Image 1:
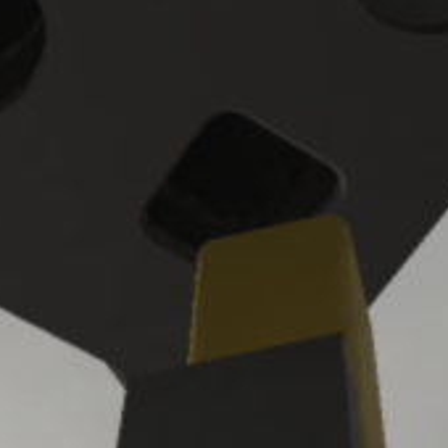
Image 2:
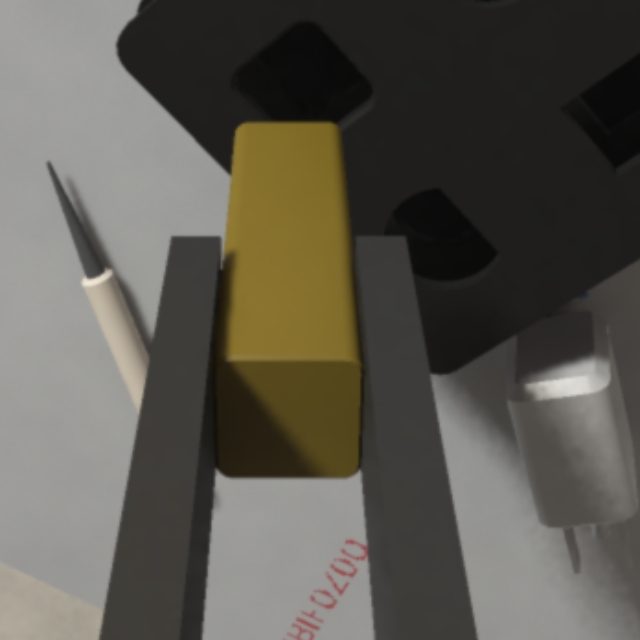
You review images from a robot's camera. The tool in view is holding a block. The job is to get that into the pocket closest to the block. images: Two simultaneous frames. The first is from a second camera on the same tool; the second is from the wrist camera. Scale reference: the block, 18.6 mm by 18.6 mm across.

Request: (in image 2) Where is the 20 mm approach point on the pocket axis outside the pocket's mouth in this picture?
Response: [290, 135]

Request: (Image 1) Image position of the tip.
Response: [286, 294]

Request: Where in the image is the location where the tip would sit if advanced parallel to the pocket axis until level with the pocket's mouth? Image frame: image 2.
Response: [306, 104]

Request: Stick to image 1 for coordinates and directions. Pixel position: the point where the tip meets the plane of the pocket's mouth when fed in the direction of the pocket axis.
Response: [266, 194]

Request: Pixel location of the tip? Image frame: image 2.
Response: [288, 170]

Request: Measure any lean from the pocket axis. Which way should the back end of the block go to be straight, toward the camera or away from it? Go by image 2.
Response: Away from the camera, by 6°.

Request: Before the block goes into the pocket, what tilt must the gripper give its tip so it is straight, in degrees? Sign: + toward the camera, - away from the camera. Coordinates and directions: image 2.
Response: +6°

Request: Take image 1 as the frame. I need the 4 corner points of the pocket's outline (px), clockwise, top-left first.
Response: [222, 103], [352, 181], [263, 297], [135, 226]

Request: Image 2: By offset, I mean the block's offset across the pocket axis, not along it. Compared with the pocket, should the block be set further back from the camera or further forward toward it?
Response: Further forward

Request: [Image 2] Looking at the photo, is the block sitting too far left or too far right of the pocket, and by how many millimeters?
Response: Too far right, 1.3 mm

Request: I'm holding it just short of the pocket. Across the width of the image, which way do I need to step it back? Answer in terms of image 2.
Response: To the left.

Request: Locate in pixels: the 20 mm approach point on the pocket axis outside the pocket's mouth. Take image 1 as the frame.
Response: [256, 276]

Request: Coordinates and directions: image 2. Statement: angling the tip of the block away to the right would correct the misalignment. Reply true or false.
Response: true

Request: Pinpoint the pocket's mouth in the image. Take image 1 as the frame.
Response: [243, 203]

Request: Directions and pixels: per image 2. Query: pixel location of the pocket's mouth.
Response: [303, 89]

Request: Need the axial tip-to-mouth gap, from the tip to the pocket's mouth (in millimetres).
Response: 27.2 mm

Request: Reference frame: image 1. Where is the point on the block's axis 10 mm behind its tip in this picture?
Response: [287, 328]

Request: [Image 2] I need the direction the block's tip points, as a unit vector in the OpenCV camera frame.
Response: [0.00, -0.46, 0.89]

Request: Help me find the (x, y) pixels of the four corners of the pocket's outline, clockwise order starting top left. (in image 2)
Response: [226, 81], [307, 15], [380, 96], [299, 157]

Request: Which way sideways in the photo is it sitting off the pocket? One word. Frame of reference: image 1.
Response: right

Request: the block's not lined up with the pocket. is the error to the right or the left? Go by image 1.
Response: to the right
